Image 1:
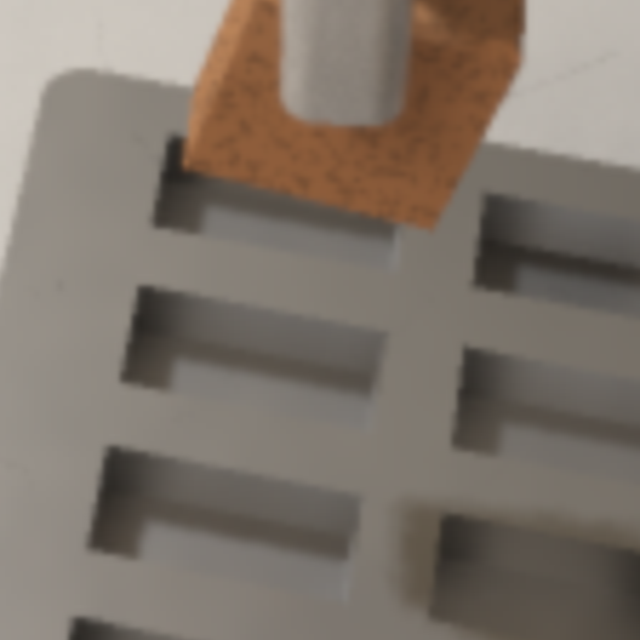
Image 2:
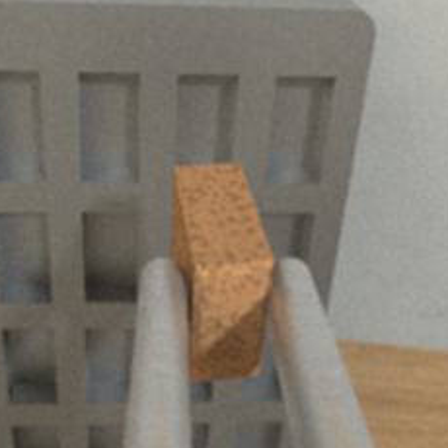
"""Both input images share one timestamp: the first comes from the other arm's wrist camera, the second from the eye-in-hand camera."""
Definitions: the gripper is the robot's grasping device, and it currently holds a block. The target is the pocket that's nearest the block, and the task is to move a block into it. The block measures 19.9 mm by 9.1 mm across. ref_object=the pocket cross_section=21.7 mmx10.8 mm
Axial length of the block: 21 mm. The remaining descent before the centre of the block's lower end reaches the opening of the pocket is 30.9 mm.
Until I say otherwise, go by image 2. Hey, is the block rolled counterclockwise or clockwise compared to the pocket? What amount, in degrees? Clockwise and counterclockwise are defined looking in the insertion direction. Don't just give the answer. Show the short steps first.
Across its leading end, its midline runs from (178, 219) to (228, 216)
Matched to the pocket, that would run from (178, 219) to (228, 217)
So it's rolled about 2° counterclockwise
Answer: 2 degrees counterclockwise
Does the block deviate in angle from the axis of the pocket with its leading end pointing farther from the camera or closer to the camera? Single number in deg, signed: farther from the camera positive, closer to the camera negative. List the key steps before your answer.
Leading end at (203, 218)
20 mm back along its center line: (228, 321)
If it were straight, that would be at (218, 304)
The difference has a component of 20.4 px farther from the camera
At about 6.6 px/mm, that's 20.4 / 6.6 = 3.1 mm
Its rear end leans asin(3.1 / 20) = 9° that way, so its leading end points closer to the camera
Answer: -9
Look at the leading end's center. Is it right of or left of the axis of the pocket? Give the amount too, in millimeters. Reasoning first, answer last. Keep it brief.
Leading end at (203, 218), pocket at (205, 131)
Gap along the axis ≈ 30.9 mm
Pushed straight in, it lands at (188, 131)
Its miss has a component of 17.0 px left
Scale that way ≈ 5.46 px/mm
Offset = 17.0 / 5.46 = 3.1 mm
Answer: 3.1 mm left
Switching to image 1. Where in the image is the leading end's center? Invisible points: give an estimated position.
(308, 164)
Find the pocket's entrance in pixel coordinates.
(254, 357)
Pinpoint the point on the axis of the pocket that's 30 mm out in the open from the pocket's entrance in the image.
(309, 140)
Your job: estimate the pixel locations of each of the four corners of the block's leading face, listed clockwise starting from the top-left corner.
(201, 102), (423, 159), (418, 227), (192, 169)
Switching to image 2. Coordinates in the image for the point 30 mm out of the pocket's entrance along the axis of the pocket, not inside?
(224, 213)
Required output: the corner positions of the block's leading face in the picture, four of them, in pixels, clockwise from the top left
(179, 168), (231, 164), (224, 262), (177, 266)
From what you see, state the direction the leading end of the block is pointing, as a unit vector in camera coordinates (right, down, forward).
[-0.13, -0.59, 0.80]
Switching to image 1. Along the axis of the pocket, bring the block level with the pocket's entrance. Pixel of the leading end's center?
(251, 386)
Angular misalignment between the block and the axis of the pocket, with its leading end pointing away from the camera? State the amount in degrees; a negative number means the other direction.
-5
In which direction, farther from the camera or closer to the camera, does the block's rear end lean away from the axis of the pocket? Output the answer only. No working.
Farther
